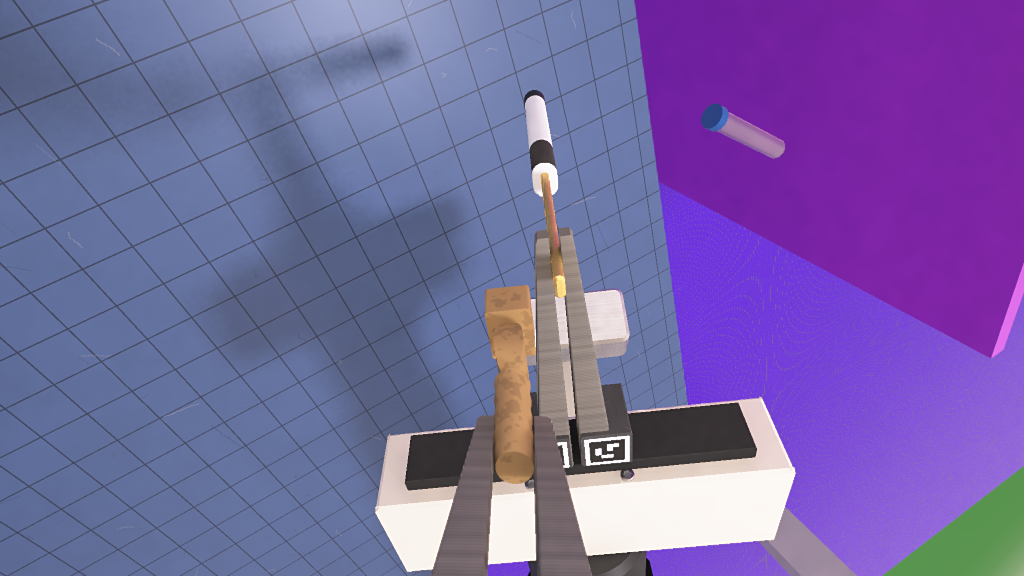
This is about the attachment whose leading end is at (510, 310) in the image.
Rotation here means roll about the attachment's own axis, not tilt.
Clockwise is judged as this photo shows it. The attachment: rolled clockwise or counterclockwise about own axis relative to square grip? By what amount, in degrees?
7° counterclockwise
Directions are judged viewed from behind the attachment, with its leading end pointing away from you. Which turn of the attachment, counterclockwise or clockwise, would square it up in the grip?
Clockwise
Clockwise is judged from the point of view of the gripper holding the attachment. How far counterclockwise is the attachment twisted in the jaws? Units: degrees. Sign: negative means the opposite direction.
7
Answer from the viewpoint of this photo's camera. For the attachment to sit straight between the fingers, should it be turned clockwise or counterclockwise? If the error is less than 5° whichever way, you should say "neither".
Clockwise
